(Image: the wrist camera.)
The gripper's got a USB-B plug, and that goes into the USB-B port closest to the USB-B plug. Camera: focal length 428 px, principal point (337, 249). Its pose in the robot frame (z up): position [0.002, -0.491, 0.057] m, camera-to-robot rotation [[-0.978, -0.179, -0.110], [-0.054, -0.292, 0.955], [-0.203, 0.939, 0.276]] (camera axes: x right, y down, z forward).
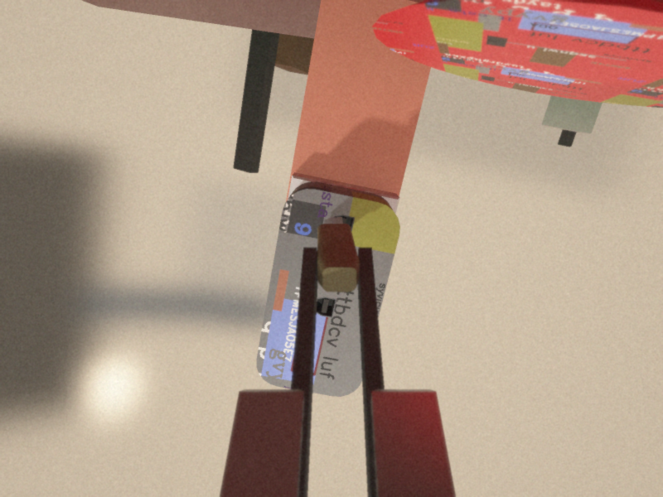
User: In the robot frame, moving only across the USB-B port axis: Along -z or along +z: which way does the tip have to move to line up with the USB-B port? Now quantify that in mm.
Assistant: 0 mm
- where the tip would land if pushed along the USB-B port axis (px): (333, 224)
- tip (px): (332, 226)
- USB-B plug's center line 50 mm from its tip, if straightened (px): (331, 265)
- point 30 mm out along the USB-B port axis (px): (343, 245)
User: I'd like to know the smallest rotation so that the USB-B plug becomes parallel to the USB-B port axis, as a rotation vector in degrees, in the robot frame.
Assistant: [3, 0, 3]
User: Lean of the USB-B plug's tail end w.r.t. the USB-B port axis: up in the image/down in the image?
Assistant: down
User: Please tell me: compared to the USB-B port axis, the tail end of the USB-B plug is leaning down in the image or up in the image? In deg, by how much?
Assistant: down, 4 degrees
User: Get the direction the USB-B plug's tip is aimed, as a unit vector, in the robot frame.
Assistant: [0.00, 1.00, -0.06]
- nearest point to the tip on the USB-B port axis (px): (342, 227)
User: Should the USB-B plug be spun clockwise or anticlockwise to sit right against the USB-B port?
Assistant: clockwise
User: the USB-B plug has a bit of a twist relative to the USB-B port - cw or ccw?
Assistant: ccw
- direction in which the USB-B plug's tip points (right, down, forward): [-0.05, -0.34, 0.94]
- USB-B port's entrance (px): (342, 226)
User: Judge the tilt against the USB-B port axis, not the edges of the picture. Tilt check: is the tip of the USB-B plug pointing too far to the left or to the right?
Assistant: left
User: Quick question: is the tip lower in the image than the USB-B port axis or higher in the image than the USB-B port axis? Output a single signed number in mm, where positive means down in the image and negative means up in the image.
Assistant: -1
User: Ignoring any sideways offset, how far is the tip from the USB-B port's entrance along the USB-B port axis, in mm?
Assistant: Unclear when looking along the axis: roughly 0 to 7 mm. A look from the side would help.
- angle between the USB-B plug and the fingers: 22 degrees
